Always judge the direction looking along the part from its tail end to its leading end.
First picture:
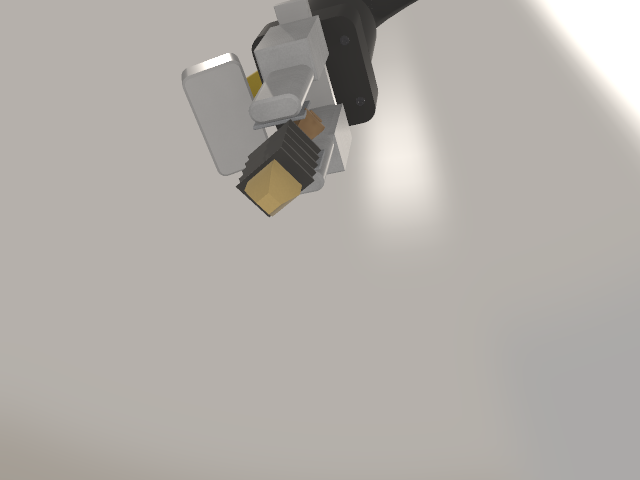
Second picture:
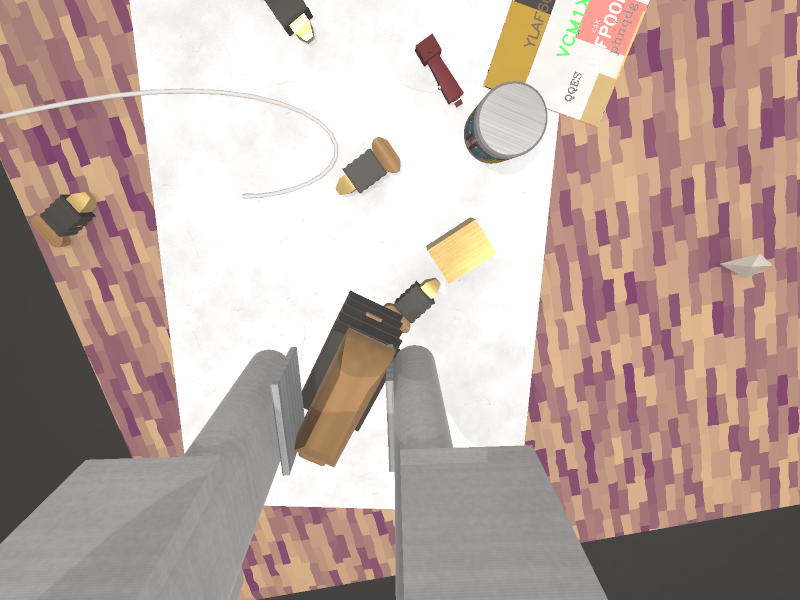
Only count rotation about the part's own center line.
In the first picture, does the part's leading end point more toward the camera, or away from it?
Toward
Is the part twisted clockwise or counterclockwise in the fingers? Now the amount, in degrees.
Clockwise, 27.7 degrees
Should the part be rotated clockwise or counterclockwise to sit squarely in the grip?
Counterclockwise
